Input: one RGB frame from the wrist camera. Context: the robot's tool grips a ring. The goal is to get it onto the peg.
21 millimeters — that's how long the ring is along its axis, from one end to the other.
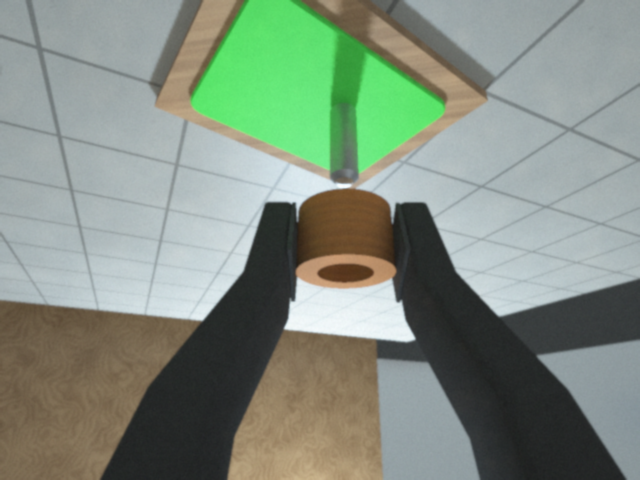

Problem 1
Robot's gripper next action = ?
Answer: It's lined up and straight, so guide it straight on.
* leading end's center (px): (344, 212)
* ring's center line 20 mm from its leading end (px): (345, 269)
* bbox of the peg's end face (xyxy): [335, 177, 353, 187]
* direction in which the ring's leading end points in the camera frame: [0.01, -0.90, 0.43]
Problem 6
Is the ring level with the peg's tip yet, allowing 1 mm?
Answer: no
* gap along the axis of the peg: 10.1 mm
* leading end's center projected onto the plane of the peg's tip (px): (343, 186)
